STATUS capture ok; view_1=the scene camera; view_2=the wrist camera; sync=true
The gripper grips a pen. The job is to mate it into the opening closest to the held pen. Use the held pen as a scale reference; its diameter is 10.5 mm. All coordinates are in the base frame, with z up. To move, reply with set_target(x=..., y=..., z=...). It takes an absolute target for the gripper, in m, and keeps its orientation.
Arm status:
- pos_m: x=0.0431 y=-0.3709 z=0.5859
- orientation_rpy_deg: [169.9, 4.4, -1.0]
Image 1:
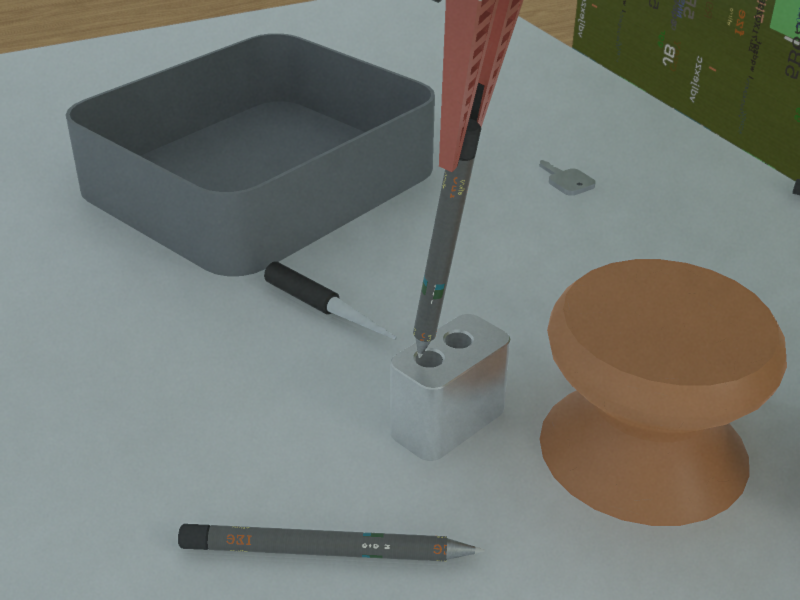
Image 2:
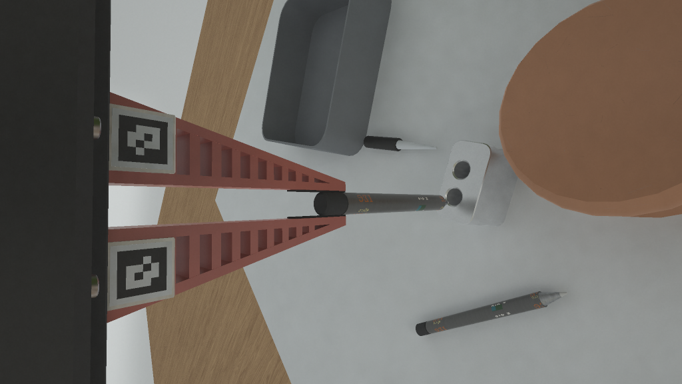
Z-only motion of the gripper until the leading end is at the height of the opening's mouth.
set_target(x=0.0431, y=-0.3709, z=0.5839)
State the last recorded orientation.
[169.9, 4.4, -1.0]
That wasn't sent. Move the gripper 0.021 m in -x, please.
set_target(x=0.0221, y=-0.3709, z=0.5859)
